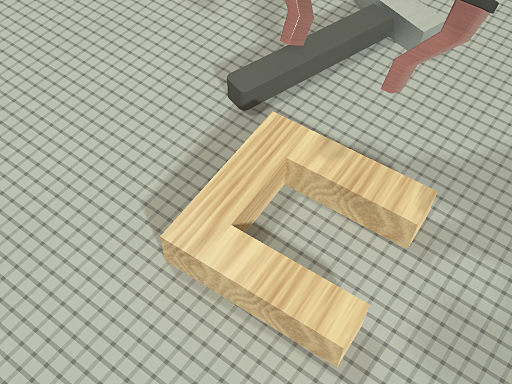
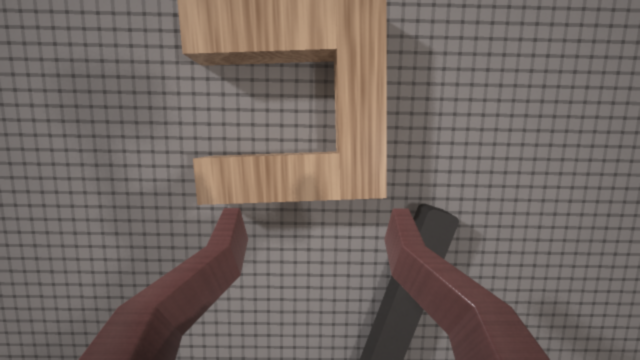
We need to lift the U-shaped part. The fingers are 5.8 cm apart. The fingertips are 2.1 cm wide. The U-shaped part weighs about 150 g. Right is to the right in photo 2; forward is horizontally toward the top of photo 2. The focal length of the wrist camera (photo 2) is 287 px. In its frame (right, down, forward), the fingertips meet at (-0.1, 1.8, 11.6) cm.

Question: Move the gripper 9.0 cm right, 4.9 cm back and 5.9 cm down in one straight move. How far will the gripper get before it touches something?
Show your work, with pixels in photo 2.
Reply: Path of the gripper's tip: (316, 224) to (458, 271)
Height above the table: 9.3 cm to 3.4 cm
Nothing is in the way.
Answer: All the way

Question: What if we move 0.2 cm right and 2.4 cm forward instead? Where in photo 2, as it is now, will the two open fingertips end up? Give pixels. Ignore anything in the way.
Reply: (246, 165) and (394, 166)

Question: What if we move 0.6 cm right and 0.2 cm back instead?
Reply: (259, 228) and (402, 229)

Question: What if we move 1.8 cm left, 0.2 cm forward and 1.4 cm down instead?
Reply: (212, 210) and (341, 210)
